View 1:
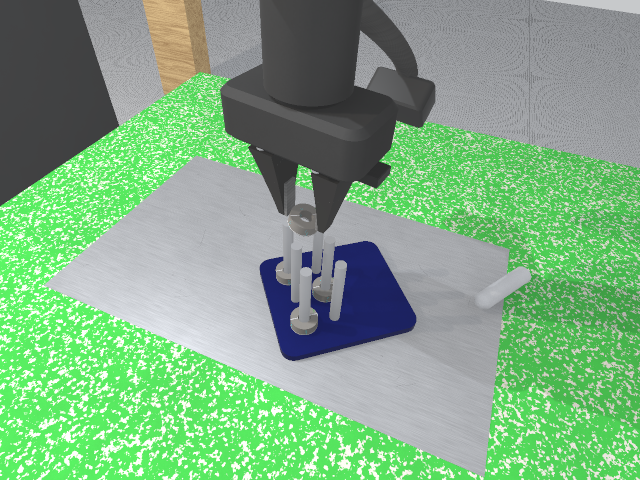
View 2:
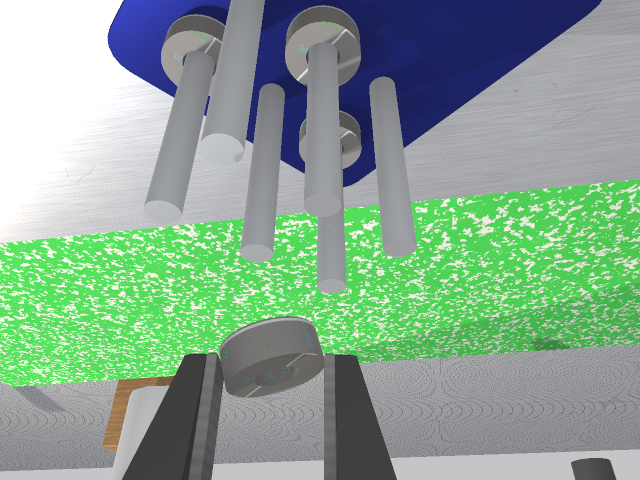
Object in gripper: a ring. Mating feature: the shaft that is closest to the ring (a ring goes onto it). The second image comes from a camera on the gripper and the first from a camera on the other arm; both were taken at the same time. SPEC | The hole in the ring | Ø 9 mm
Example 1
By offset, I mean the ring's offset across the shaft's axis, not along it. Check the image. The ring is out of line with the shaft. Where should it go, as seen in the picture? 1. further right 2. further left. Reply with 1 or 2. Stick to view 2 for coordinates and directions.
2
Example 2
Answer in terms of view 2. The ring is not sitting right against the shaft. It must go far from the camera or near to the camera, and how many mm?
Far from the camera, by 1.3 mm.
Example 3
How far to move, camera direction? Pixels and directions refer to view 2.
1.3 mm away from the camera.
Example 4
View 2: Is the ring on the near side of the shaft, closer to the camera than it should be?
Yes
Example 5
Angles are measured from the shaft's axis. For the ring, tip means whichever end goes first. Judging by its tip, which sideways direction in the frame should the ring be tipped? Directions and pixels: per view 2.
Right
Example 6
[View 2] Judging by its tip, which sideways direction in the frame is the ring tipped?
Left
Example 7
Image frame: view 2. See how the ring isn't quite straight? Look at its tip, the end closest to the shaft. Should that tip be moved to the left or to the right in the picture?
Right
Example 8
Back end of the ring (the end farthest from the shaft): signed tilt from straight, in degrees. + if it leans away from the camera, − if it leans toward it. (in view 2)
-2°
